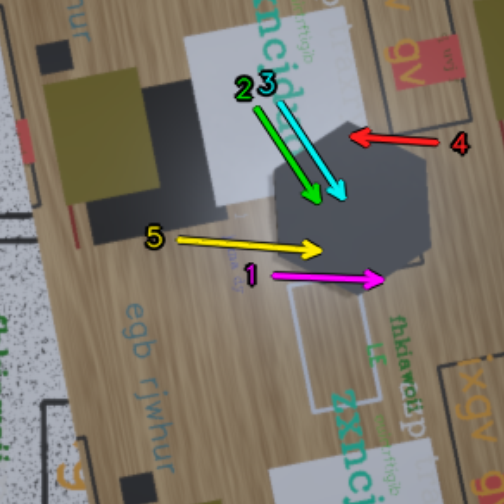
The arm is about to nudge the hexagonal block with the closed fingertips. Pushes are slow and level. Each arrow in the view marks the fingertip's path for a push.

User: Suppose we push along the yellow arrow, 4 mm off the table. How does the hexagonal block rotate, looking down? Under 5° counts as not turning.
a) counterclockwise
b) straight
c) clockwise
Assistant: a
